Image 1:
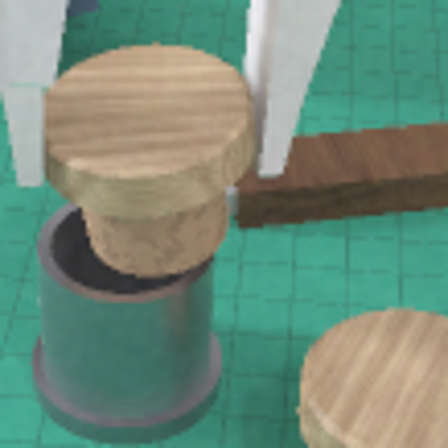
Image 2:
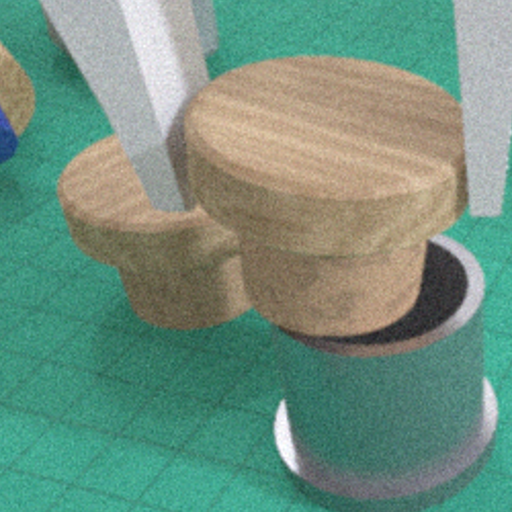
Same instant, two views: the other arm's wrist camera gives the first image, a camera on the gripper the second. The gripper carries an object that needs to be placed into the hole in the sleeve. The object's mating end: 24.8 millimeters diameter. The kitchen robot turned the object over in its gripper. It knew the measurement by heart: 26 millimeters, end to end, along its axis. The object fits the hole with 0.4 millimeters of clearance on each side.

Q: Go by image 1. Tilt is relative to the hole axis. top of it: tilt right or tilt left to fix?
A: right
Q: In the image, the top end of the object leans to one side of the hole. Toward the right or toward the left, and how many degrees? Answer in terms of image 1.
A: Toward the left, 6°
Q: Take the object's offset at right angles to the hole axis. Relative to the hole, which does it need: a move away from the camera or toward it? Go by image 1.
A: toward
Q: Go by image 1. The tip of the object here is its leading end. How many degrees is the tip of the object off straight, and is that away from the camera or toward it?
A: 2°, away from the camera
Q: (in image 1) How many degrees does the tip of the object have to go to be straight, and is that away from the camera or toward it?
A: 2°, toward the camera
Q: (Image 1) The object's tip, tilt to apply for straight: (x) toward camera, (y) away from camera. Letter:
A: x
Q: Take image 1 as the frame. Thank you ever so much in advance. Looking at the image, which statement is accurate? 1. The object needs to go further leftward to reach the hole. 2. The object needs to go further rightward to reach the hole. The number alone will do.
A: 1
